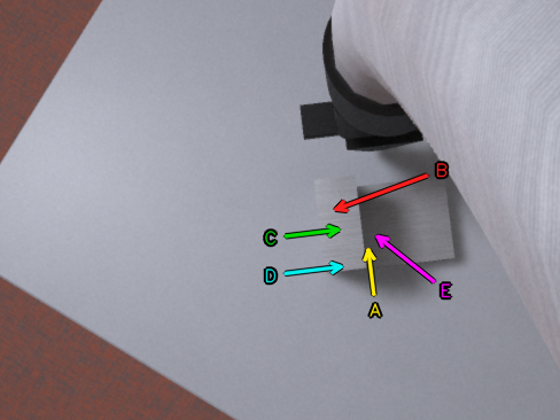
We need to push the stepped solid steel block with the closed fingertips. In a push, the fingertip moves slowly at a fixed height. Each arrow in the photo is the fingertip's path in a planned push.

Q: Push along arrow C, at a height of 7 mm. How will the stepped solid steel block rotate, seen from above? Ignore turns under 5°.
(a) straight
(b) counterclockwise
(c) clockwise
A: a
